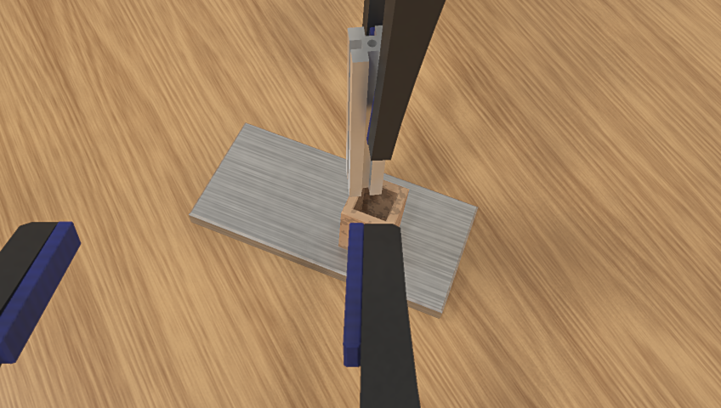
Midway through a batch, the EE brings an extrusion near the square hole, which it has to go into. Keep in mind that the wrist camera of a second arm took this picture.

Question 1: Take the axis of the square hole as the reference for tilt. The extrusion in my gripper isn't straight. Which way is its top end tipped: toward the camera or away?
Toward the camera.
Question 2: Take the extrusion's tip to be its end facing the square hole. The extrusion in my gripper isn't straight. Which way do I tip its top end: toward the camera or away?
Away from the camera.
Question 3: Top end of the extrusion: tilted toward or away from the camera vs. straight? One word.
toward
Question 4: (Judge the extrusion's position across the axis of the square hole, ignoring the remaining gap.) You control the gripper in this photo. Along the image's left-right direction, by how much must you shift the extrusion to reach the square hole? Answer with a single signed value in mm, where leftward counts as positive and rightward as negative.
-5 mm
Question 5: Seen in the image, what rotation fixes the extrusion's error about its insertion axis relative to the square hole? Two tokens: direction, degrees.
clockwise 28
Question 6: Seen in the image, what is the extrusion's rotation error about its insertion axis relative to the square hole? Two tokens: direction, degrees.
anticlockwise 28
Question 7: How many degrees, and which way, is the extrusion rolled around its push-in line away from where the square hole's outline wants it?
28° counterclockwise.
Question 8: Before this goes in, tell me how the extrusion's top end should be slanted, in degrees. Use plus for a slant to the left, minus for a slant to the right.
-2°
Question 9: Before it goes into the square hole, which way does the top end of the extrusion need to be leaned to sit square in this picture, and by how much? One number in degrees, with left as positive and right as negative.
-2°
